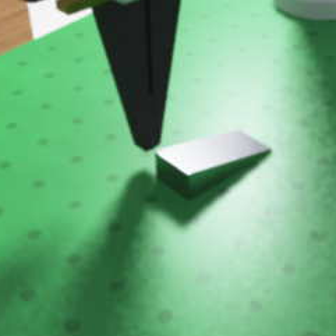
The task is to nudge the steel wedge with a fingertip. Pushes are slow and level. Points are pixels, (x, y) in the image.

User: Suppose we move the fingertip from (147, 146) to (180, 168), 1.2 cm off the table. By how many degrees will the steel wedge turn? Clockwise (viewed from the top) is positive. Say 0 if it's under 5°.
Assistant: -24
